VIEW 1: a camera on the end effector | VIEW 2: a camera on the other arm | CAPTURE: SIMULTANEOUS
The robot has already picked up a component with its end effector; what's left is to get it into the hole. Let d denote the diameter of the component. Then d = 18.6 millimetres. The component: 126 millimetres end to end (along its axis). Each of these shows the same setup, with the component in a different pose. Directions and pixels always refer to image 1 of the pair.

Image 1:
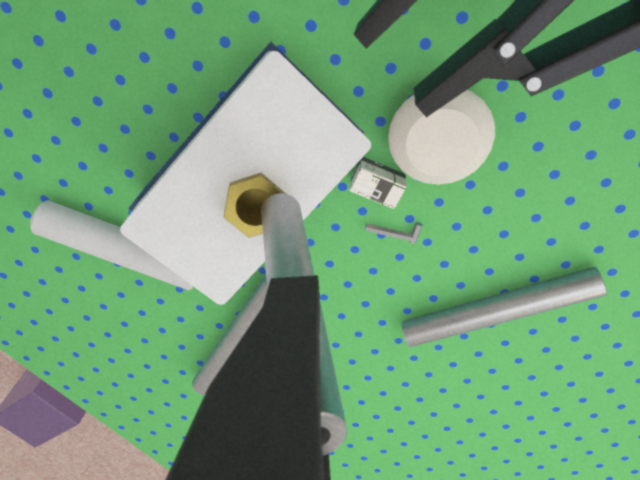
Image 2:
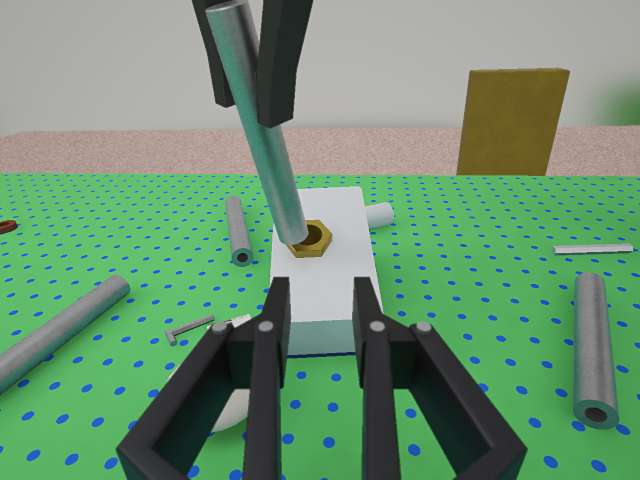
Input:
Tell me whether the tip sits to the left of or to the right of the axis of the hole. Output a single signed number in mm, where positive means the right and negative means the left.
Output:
12
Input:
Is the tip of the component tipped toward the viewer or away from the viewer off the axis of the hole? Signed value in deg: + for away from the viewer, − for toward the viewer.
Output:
-12
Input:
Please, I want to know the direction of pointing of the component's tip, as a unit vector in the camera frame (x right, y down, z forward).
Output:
[-0.13, -0.53, 0.83]

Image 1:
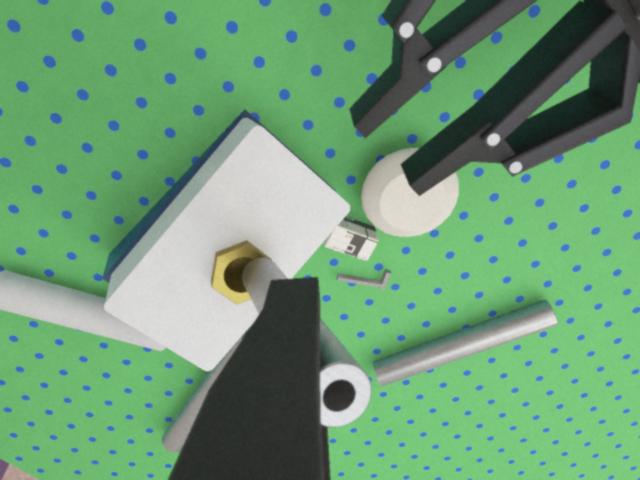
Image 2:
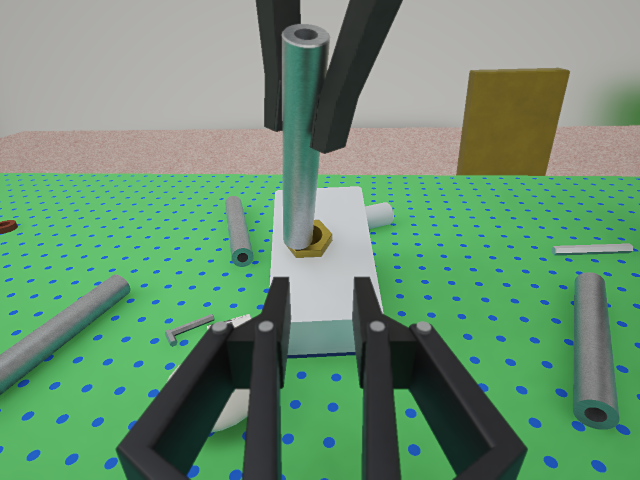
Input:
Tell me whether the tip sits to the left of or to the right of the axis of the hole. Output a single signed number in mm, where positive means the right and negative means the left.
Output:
8
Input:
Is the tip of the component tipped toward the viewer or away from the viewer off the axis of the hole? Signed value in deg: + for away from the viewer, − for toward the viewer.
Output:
7
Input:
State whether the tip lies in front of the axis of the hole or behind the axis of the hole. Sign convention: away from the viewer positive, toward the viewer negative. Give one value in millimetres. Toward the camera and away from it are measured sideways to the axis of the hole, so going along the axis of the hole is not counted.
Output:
3
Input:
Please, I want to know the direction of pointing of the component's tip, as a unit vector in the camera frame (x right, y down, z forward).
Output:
[-0.27, -0.19, 0.94]

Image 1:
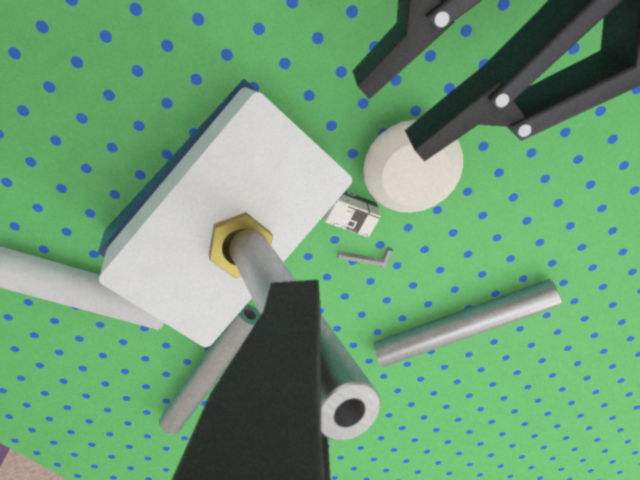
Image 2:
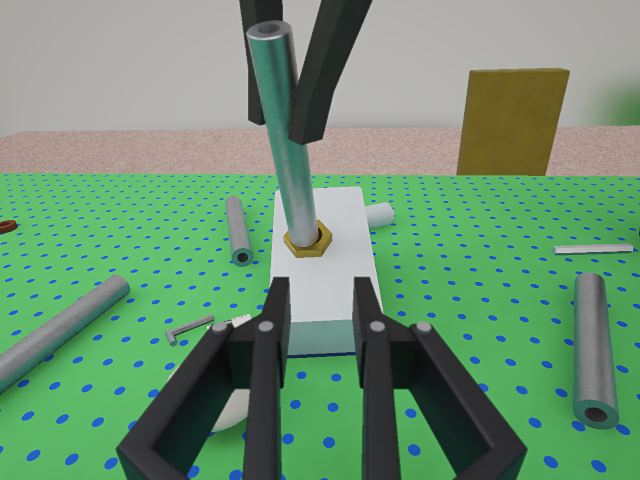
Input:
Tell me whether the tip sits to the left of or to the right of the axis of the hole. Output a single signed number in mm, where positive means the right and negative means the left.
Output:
3
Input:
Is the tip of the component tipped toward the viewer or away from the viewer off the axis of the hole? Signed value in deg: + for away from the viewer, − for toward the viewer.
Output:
-2
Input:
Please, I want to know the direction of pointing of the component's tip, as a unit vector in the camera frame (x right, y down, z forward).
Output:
[-0.34, -0.34, 0.88]
